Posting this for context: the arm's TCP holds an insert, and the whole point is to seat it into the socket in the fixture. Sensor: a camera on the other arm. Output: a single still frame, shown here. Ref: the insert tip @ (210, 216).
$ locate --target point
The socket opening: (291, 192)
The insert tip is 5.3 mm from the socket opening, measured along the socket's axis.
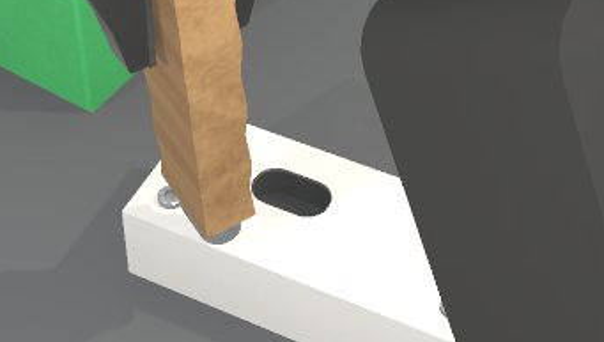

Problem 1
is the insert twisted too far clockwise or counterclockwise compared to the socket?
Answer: clockwise

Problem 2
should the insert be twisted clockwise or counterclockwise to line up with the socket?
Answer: counterclockwise

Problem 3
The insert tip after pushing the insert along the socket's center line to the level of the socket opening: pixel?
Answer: (211, 239)

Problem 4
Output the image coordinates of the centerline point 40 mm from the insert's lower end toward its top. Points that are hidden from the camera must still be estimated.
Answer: (185, 22)

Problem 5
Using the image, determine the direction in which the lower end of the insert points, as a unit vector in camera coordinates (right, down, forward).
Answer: [0.10, 0.54, 0.83]

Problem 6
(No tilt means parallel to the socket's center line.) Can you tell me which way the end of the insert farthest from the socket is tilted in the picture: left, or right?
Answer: Left

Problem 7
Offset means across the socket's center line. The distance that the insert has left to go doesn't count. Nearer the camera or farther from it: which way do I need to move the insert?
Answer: Farther from it.

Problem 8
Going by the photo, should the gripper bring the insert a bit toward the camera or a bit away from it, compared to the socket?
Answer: A bit away from the camera, 9.4 mm.

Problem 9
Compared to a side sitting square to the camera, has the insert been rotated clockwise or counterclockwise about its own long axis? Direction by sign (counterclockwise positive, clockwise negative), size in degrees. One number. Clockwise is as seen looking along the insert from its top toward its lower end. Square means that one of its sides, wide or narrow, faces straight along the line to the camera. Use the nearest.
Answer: 23.4

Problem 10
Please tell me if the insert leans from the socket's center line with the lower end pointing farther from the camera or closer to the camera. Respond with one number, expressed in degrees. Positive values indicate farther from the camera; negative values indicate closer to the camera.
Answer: 5.7
